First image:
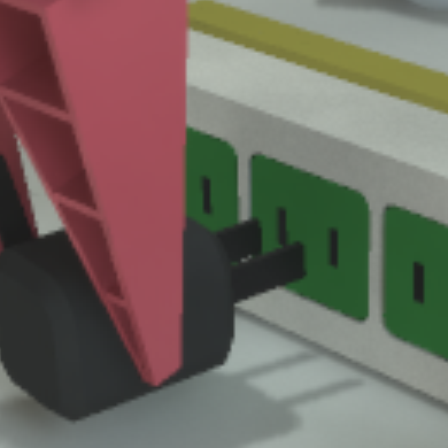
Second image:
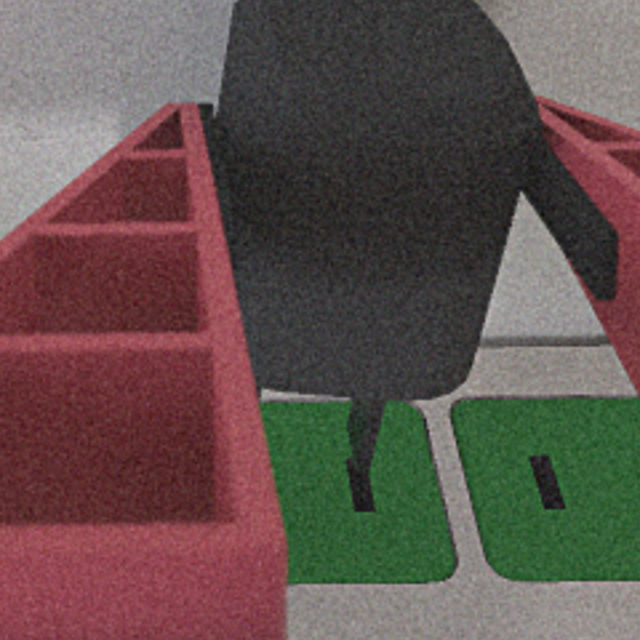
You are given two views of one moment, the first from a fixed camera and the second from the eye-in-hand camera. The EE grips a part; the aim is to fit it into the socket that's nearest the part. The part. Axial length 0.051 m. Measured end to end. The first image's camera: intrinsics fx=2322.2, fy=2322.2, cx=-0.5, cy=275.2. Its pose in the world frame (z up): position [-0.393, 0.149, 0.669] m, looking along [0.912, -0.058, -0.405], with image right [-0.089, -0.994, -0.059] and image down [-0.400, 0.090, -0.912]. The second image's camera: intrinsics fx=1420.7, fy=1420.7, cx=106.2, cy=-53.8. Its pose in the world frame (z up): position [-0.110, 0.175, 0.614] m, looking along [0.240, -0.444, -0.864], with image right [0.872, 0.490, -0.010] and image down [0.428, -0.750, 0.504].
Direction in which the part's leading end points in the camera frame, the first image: [0.87, -0.30, 0.40]
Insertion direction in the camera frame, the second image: [0.03, 0.86, 0.50]
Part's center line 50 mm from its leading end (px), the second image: x=383, y=40
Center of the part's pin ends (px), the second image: x=297, y=446
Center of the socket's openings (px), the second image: x=301, y=484
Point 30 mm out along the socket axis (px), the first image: x=173, y=286
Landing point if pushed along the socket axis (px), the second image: x=295, y=488
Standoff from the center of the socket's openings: 7 mm
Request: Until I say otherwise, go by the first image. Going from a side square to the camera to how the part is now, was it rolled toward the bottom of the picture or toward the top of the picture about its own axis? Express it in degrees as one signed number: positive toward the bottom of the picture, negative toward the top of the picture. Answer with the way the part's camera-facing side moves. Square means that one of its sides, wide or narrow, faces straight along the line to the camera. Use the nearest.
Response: +30
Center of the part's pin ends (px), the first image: x=281, y=246
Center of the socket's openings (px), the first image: x=307, y=237
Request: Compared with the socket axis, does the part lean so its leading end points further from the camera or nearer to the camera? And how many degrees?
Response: Nearer, 8 degrees
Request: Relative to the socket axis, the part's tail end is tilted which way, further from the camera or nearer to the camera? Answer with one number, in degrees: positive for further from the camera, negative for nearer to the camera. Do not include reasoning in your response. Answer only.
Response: +8
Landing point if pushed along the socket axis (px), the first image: x=310, y=235
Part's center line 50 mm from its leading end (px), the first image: x=28, y=338
